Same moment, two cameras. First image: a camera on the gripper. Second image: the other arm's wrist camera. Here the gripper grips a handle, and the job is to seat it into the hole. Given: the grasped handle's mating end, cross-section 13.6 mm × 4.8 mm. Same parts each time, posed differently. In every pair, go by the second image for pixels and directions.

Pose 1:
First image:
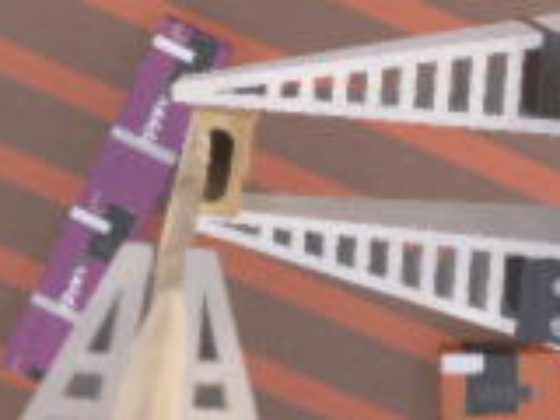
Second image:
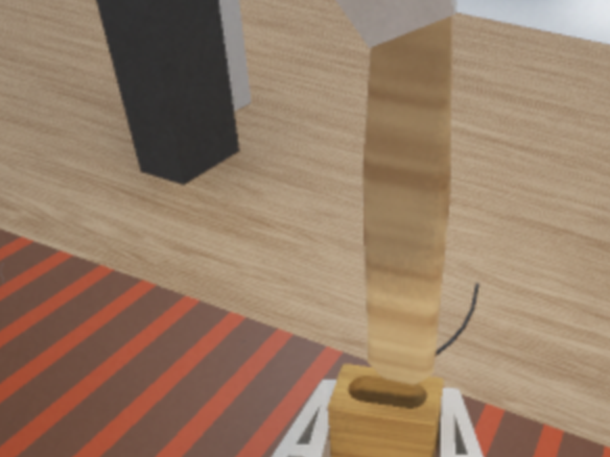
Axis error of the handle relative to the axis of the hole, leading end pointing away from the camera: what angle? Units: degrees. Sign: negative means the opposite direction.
3

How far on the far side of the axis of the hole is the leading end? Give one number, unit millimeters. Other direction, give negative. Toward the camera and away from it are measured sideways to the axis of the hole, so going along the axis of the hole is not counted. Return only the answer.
4.0

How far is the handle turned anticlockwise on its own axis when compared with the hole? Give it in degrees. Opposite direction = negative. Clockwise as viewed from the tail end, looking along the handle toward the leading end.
-5

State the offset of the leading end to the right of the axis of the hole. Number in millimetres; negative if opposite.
2.4

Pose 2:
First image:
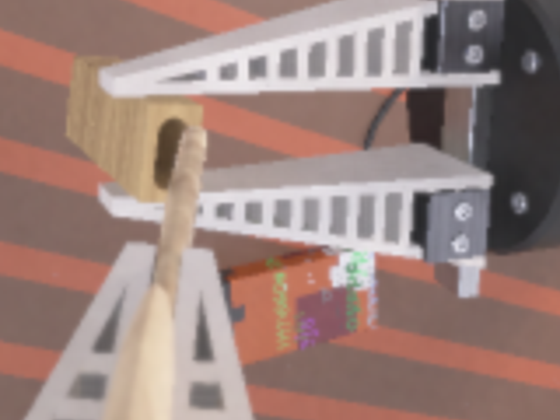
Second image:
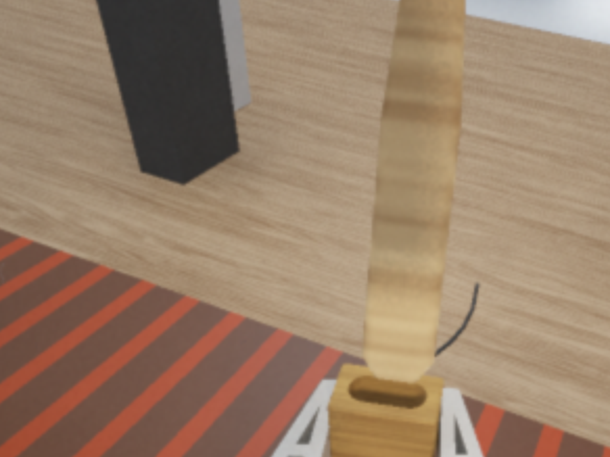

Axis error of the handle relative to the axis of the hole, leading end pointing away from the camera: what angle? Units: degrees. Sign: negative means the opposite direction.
-24

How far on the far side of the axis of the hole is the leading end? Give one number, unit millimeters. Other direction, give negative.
-2.3

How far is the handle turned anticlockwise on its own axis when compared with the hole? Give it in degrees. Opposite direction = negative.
0

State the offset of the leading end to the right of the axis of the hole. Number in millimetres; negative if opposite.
1.4

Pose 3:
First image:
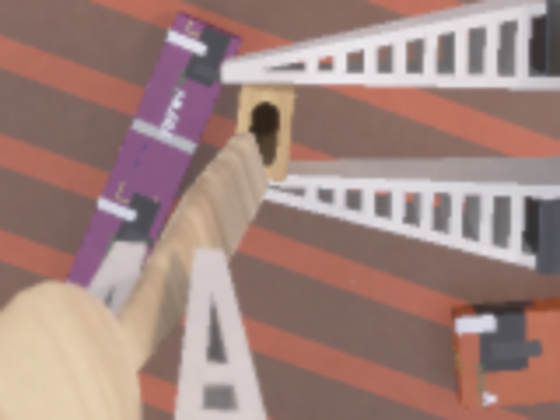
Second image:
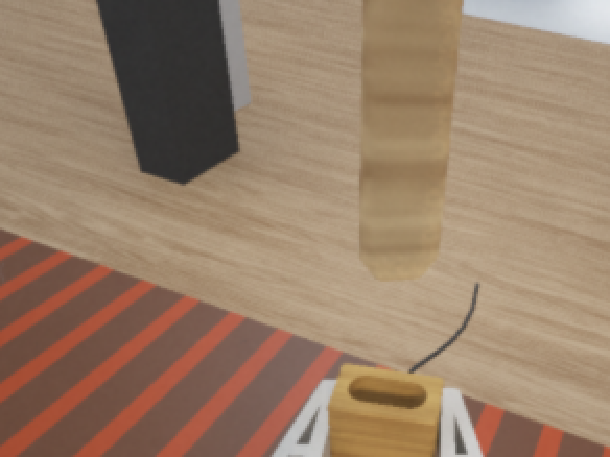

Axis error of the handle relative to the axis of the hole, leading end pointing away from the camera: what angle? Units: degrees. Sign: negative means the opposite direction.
-8

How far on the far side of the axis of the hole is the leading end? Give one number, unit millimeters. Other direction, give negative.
1.5

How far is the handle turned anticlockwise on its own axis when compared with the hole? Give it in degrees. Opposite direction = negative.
23

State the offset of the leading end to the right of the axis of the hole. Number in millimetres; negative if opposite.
1.2
